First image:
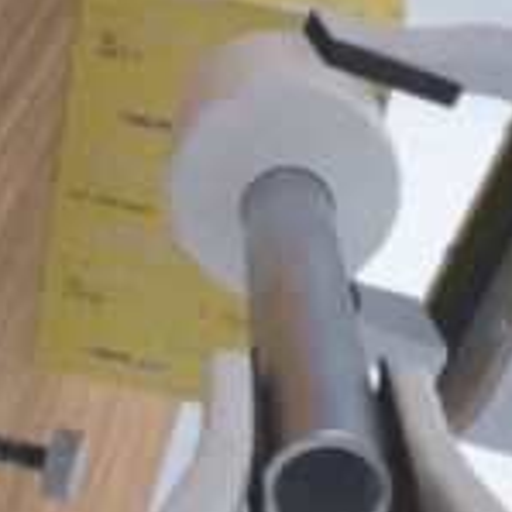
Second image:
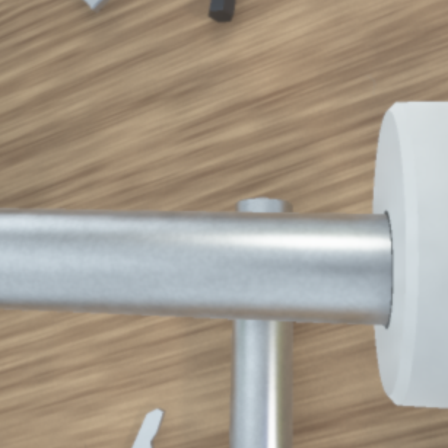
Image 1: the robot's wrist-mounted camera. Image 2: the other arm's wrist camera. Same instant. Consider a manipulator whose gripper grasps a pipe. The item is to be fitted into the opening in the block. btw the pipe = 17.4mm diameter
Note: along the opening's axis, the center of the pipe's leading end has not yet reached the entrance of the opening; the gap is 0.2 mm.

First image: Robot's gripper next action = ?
It's lined up and straight, so push it straight in.
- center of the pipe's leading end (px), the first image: x=286, y=211
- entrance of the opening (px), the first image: x=287, y=210
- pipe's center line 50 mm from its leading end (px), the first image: x=303, y=326
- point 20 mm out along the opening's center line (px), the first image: x=292, y=250
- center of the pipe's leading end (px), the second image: x=384, y=269
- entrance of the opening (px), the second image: x=385, y=268
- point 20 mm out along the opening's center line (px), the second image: x=259, y=265
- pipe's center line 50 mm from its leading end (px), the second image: x=83, y=260
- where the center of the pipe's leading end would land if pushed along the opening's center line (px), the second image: x=385, y=269
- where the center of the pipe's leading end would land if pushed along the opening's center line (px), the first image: x=286, y=210
